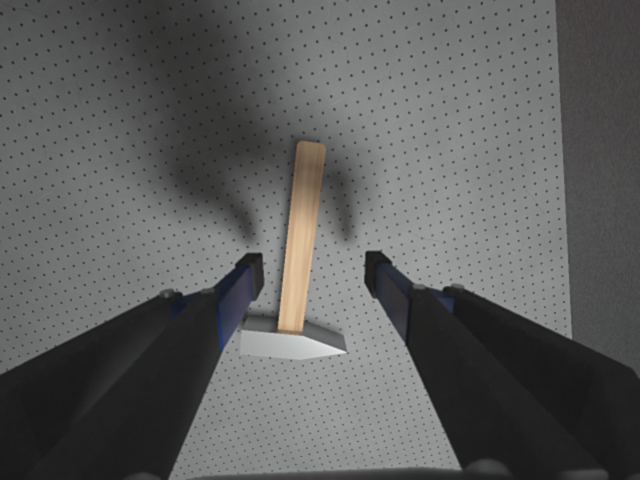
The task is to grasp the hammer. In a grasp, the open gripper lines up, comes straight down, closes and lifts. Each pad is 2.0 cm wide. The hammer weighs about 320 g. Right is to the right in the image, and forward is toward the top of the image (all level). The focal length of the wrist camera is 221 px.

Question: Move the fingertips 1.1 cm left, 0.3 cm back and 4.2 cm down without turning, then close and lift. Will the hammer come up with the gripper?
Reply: Yes

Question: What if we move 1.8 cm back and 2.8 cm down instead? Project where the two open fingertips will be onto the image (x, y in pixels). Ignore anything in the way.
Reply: [272, 278] and [355, 276]

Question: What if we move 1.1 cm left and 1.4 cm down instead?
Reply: [253, 262] and [345, 261]

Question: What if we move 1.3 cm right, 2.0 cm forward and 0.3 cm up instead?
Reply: [281, 239] and [386, 238]

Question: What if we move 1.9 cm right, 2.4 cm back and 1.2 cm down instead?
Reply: [295, 293] and [384, 292]

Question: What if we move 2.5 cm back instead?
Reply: [265, 304] and [362, 302]
